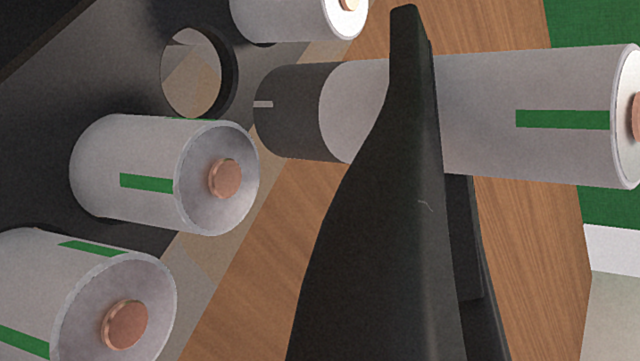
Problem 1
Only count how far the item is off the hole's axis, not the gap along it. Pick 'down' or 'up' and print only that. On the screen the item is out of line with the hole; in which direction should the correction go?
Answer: up

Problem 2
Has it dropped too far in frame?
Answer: Yes

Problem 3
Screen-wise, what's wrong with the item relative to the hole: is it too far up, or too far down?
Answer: It's too far down on the screen.

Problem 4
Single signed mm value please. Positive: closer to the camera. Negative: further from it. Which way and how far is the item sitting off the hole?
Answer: -5

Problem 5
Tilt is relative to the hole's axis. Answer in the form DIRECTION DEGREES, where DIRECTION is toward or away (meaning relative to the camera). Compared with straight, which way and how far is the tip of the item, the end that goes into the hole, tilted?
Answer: away 10.4

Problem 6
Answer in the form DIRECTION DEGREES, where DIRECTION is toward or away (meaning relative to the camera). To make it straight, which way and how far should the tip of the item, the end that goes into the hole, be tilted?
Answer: toward 10.4
